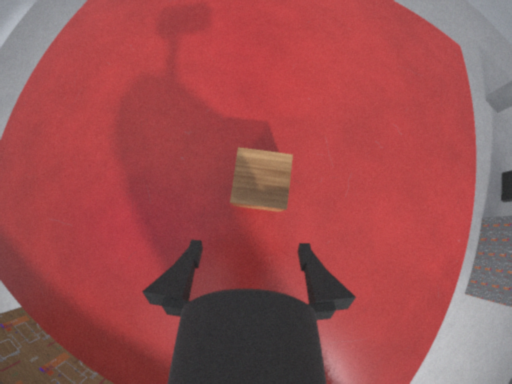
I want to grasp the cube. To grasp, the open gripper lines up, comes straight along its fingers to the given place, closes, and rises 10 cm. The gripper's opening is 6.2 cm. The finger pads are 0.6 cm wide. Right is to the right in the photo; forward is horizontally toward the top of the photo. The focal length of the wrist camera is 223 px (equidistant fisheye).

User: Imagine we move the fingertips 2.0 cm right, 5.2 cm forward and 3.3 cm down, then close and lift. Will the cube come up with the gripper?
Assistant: No

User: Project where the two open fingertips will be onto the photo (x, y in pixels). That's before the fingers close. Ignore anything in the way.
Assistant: (237, 175) and (312, 177)

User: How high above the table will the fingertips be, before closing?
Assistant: 2.9 cm

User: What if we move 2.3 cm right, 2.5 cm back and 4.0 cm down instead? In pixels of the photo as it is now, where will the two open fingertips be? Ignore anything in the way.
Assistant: (240, 269) and (314, 269)

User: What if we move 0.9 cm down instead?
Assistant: (205, 243) and (295, 245)
